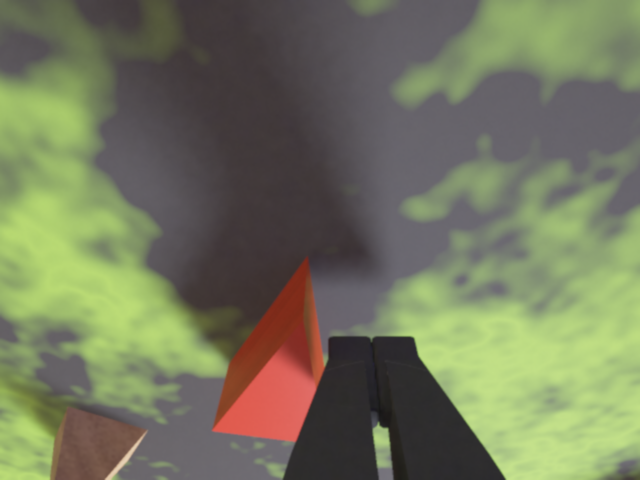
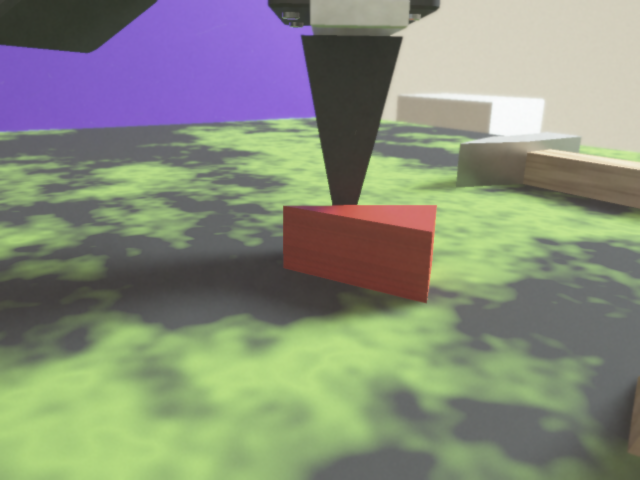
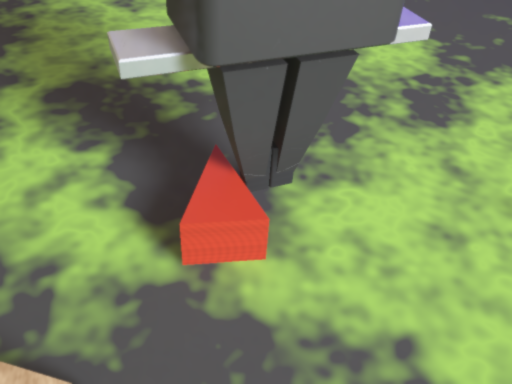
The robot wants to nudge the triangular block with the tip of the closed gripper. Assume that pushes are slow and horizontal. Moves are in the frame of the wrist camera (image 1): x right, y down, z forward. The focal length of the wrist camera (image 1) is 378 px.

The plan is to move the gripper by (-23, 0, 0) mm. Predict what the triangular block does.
It slides, and turns counterclockwise by about 50° (seen from above).
